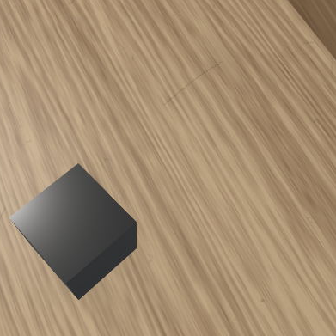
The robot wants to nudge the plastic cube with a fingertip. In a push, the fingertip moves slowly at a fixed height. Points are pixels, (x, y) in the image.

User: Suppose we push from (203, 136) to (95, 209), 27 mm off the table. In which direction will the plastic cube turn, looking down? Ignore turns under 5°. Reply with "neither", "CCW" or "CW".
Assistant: neither
